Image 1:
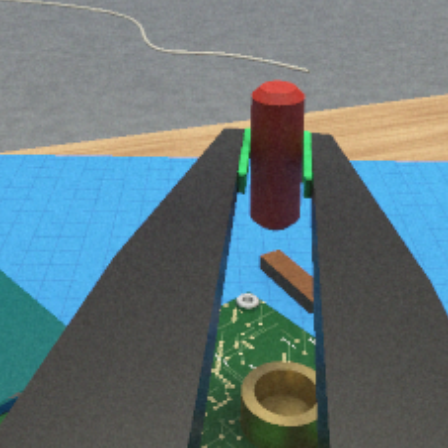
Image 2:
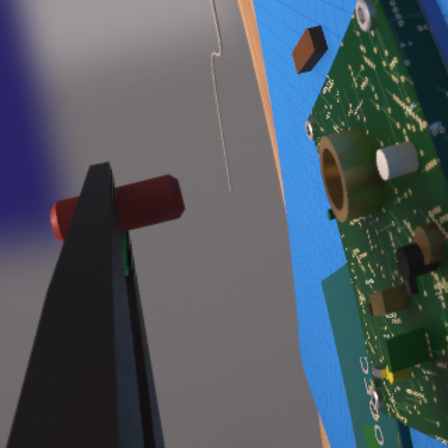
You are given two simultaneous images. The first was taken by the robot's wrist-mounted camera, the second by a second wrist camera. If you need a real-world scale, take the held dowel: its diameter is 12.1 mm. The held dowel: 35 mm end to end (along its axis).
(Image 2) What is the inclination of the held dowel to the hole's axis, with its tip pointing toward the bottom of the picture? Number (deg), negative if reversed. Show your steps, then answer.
Tip at (181, 194)
30 mm back along its center line: (71, 220)
If it were straight, that would be at (70, 216)
The difference has a component of 4.0 px toward the bottom of the picture
At about 3.71 px/mm, that's 4.0 / 3.71 = 1.1 mm
Its back end leans asin(1.1 / 30) = 2° that way, so its tip points toward the top of the picture
Answer: -2
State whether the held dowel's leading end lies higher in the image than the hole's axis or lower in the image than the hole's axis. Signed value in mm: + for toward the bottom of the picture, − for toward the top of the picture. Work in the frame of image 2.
-5.5
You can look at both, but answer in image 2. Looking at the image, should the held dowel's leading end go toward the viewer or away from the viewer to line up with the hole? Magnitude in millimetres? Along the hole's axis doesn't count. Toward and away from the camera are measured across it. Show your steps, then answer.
Image 2: tip at (181, 194), hole at (332, 179)
Image 1: tip at (274, 221), hole at (286, 391)
Let g be the gap along the axis, d the offset away from image 2's camera, and s the offset downward in image 2
s ≈ -5.5 mm
In image 2 it looks 38.9 mm out along the axis: 0.97 g + 0.24 d = 38.9
In image 1 it looks -5.8 mm across the axis (right is positive): -0.6 d - 0.8 s = -5.8
Solving: g = 35.9 mm, d = 17.0 mm
Answer: Toward, 17.0 mm
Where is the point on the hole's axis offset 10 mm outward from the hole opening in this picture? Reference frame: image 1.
(288, 357)
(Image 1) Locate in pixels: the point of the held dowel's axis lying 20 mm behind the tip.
(276, 146)
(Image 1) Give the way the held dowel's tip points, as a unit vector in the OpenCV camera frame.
[-0.01, 0.92, 0.39]
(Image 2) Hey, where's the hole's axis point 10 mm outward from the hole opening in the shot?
(293, 190)
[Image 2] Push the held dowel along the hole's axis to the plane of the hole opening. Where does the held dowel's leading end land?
(313, 162)
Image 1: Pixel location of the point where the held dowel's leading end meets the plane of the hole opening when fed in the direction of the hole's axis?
(267, 343)
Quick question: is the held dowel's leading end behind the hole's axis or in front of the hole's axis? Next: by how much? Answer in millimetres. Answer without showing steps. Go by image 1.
Behind, 16.8 mm
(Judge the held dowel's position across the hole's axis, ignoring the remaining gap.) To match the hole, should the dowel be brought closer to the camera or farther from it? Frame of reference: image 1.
Closer
